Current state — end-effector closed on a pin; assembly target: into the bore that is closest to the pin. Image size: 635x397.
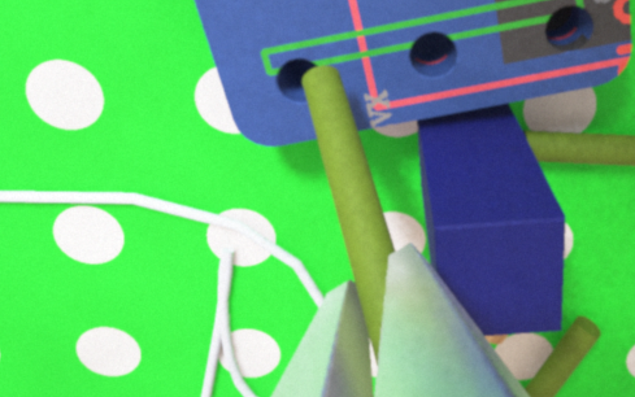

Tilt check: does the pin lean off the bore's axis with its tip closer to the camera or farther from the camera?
Closer
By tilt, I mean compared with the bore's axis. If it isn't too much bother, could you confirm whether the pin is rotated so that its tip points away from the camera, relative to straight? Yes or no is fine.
No
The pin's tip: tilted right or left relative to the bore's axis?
Left
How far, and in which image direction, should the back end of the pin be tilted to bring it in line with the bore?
24° to the left
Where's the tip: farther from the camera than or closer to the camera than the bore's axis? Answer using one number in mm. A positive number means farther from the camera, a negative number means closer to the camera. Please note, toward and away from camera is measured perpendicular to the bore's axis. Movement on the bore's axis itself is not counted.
-6.2
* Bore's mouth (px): (300, 81)
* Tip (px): (321, 78)
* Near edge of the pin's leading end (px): (328, 65)
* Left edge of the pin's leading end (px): (302, 79)
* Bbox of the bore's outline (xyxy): [277, 59, 323, 102]
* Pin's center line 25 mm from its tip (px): (346, 164)
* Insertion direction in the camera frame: [-0.02, -0.36, 0.93]
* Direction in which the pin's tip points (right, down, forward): [-0.28, -0.75, 0.59]
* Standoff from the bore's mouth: 9.7 mm
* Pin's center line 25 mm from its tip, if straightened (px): (310, 122)
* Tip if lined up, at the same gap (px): (295, 95)
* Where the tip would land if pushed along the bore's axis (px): (324, 64)
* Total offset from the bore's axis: 7.8 mm
